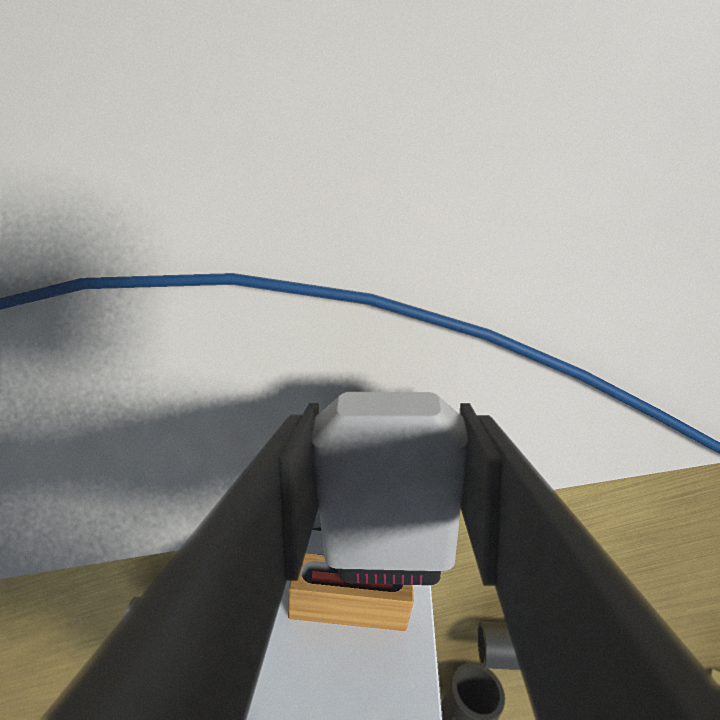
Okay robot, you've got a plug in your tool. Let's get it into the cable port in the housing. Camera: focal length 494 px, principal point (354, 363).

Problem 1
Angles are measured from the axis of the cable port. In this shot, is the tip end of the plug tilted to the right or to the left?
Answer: It's tilted to the right.

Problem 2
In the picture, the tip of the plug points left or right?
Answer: right

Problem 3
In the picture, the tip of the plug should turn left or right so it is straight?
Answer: left

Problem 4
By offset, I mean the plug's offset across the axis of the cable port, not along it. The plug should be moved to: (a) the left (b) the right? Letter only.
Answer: a

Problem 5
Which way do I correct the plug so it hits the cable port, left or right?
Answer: left
